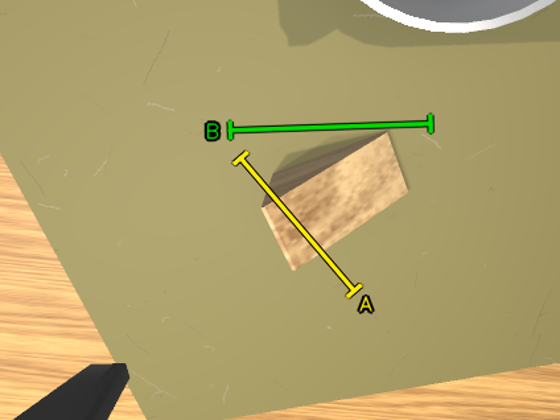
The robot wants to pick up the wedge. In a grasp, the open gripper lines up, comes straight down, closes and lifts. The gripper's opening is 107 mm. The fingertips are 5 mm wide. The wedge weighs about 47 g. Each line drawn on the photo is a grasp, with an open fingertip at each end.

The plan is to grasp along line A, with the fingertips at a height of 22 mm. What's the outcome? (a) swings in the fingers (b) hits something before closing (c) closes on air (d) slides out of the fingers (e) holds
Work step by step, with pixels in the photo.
Open fingertips: [240, 158] and [354, 290]
Way in: clear.
The fingers overlap it by 27 mm from their tips.
Width at the pads: 40 mm
Once gripped, the pads press on it about 5° from head-on.
Weight: about 47 g
Center of mass: [323, 199], 23 mm horizontally from the middle of where it's gripped
The pads can hold that.
Answer: e
